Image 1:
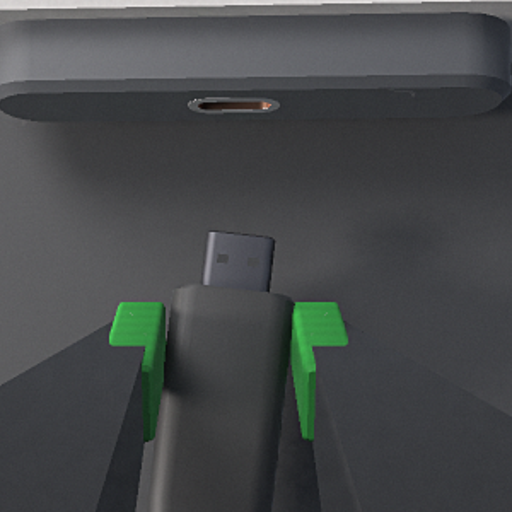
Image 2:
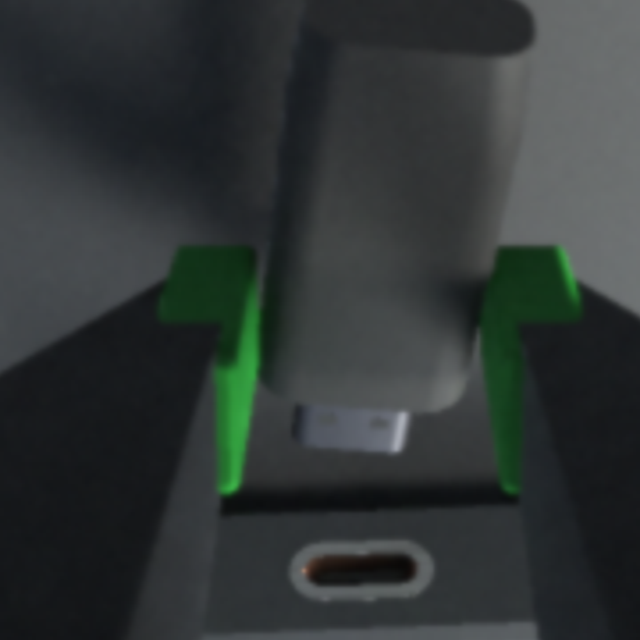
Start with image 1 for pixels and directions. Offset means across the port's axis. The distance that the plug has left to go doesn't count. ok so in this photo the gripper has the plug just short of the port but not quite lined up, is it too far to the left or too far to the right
too far to the right
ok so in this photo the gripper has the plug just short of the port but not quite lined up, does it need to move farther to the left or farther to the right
farther to the left
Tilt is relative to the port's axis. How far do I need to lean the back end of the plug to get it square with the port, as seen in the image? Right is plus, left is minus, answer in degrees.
7°
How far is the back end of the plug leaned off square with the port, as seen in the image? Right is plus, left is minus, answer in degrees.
-7°
